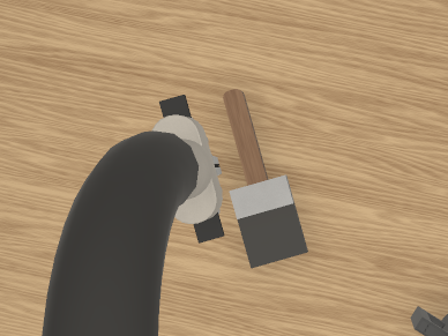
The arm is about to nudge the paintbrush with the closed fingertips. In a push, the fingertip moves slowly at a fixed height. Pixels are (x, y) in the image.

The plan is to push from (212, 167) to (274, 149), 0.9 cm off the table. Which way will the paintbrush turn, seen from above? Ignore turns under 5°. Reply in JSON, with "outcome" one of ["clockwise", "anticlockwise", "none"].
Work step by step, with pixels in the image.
In the image, it goes mostly right.
The center of mass is at (260, 191).
The push's line passes above the center of mass.
Pushing right, above the center of mass, turns it clockwise.
Answer: {"outcome": "clockwise"}
